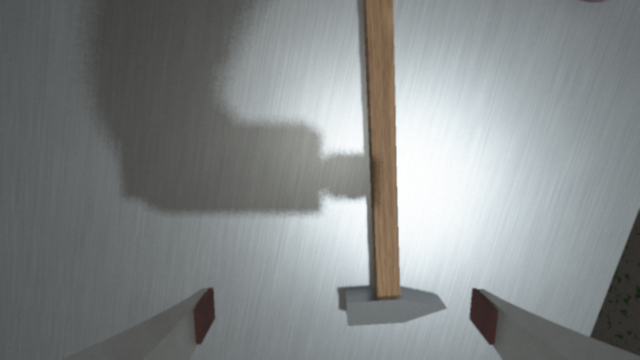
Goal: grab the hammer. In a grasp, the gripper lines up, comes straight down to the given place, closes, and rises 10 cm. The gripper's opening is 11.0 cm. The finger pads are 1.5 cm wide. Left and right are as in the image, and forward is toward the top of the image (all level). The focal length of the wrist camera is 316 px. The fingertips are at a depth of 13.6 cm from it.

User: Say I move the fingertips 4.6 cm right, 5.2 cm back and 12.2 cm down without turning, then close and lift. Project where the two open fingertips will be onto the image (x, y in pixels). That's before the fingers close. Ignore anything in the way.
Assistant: [320, 278] and [451, 279]

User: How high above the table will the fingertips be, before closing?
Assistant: 0.6 cm

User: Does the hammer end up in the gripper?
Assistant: Yes.

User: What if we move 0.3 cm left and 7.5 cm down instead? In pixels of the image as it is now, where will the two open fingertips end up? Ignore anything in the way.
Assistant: [246, 240] and [412, 240]

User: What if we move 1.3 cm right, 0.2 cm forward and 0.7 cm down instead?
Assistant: [248, 290] and [491, 290]
